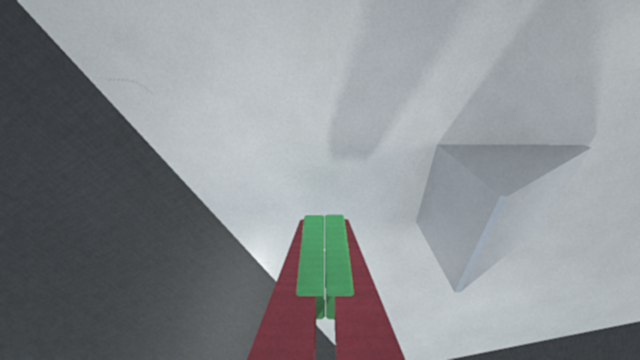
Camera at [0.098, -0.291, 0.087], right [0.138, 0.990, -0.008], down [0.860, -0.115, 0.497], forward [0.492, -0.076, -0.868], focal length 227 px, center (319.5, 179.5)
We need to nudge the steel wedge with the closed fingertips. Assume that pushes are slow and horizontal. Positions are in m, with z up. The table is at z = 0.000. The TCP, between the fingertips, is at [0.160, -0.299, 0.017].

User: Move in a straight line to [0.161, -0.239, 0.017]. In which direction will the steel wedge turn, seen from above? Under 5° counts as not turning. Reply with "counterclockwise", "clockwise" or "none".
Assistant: none

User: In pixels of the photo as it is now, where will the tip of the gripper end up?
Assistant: [478, 213]

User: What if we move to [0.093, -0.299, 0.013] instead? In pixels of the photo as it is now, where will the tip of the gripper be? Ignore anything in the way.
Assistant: [293, 31]
